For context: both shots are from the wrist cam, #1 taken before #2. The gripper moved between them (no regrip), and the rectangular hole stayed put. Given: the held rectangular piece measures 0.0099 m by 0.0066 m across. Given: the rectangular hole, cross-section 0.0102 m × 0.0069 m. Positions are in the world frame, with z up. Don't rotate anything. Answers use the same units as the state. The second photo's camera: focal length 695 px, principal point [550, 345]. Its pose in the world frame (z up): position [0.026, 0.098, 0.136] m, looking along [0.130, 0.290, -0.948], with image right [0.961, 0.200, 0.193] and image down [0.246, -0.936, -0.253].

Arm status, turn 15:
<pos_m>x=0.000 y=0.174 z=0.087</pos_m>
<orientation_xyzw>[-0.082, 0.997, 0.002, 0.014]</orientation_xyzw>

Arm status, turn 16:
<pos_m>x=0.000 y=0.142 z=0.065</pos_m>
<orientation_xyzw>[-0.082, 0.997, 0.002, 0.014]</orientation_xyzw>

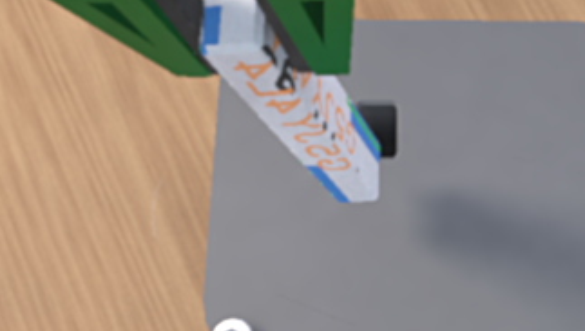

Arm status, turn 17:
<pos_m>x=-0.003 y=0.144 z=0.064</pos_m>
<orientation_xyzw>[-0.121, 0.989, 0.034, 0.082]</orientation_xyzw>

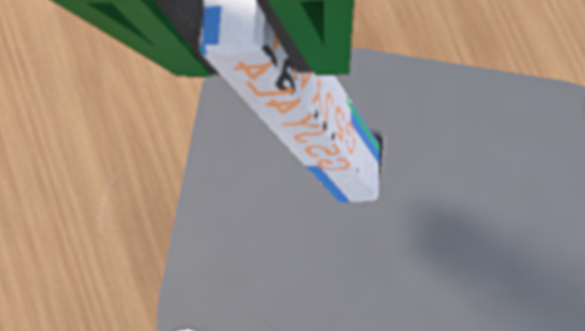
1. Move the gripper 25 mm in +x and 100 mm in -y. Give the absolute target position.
x=0.022 y=0.044 z=0.064

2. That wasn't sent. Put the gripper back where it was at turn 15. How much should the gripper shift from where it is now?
x=0.003 y=0.030 z=0.023
